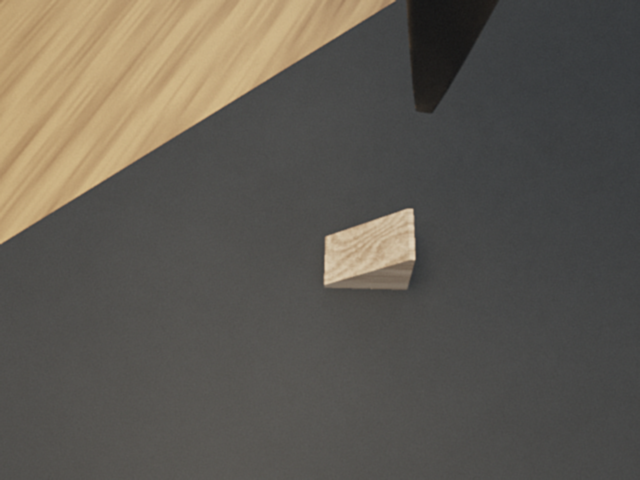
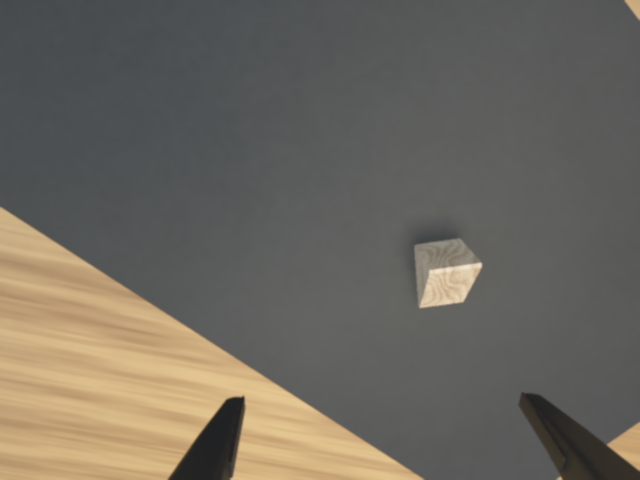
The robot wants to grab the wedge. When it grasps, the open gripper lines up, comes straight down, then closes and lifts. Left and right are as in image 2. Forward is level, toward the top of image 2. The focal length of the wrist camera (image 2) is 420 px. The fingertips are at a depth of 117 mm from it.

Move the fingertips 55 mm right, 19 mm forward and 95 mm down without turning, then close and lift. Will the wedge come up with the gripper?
No
